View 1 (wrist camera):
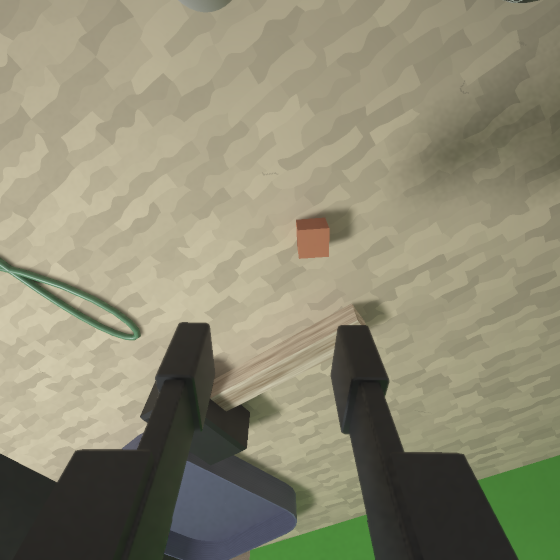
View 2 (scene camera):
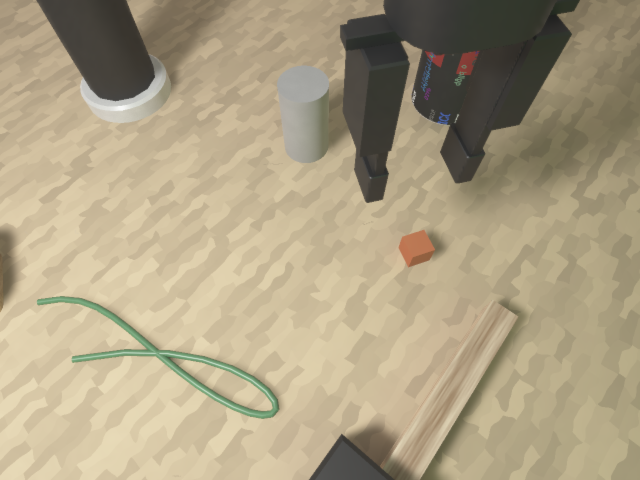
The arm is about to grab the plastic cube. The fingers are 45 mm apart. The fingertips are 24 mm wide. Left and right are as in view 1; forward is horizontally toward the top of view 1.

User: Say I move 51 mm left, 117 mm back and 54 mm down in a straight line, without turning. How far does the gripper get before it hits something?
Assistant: All the way
